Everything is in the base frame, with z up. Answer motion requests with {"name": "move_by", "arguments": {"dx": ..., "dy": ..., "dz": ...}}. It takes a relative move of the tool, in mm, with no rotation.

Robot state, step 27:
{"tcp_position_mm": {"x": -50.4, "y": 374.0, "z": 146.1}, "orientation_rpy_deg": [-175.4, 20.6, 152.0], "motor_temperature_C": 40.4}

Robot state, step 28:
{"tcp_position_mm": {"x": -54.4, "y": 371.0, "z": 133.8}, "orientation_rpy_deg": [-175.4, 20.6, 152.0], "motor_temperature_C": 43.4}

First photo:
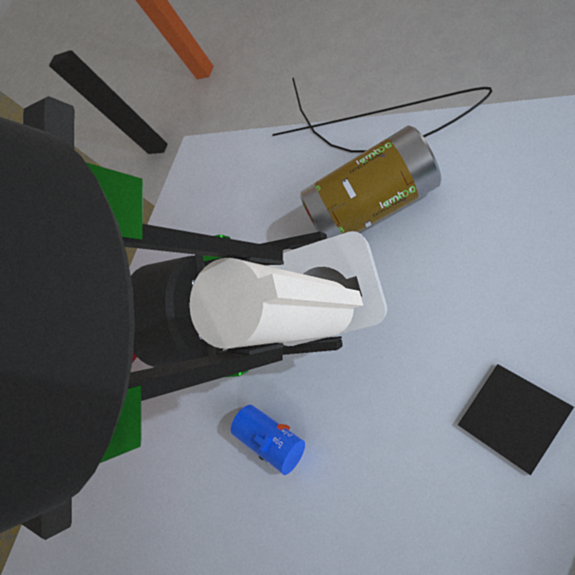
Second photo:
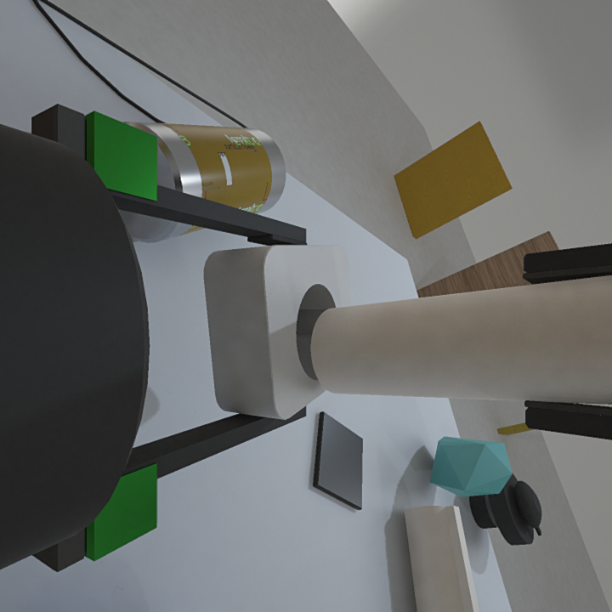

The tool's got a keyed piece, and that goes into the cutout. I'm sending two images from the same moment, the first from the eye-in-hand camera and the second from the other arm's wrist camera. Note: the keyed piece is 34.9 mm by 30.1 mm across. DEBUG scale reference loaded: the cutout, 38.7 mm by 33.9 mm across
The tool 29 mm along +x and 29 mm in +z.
{"name": "move_by", "arguments": {"dx": 29.0, "dy": 0.0, "dz": 29.0}}

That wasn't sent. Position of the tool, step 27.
{"x": -50.4, "y": 374.0, "z": 146.1}
